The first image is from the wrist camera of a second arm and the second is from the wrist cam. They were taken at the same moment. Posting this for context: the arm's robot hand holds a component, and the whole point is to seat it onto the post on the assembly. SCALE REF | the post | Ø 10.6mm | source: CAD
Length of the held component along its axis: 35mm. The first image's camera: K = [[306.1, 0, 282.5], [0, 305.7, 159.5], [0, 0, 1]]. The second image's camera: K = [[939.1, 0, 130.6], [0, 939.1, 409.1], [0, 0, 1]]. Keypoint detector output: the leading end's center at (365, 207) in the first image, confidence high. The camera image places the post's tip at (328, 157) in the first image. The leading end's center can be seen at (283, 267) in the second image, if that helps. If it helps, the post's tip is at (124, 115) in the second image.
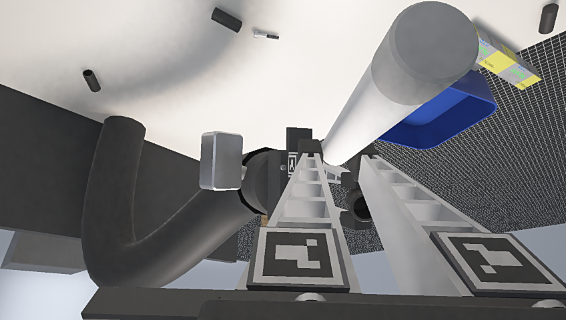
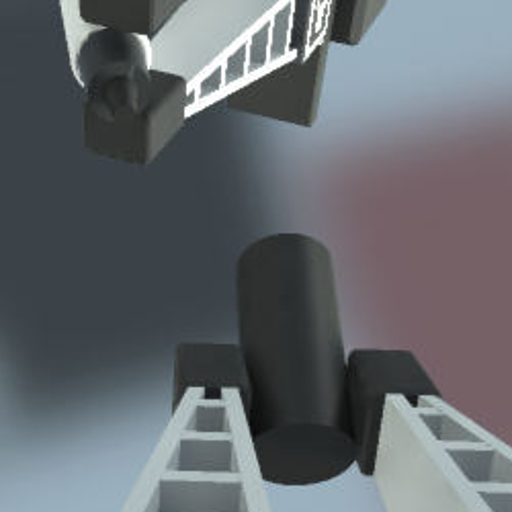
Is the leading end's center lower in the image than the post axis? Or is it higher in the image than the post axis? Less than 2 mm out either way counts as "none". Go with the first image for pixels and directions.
Lower
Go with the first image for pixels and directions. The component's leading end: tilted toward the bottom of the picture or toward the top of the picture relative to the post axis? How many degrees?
9° down
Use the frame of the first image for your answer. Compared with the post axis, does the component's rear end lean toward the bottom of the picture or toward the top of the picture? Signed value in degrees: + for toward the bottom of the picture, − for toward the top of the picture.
-9
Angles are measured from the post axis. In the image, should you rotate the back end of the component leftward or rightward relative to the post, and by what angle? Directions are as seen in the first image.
Leftward, 8°
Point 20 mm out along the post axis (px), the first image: (323, 163)
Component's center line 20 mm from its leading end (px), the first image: (360, 202)
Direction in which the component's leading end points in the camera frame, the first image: [-0.13, 0.00, -0.99]
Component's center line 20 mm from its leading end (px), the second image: (292, 369)
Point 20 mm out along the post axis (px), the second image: (143, 192)
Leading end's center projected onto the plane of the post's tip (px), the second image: (265, 221)
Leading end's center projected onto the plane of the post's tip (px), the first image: (371, 207)
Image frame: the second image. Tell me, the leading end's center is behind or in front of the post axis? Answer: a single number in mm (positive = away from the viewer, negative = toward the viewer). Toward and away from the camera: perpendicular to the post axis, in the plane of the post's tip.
+26.5
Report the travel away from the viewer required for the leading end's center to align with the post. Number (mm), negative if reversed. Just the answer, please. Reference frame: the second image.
-26.5
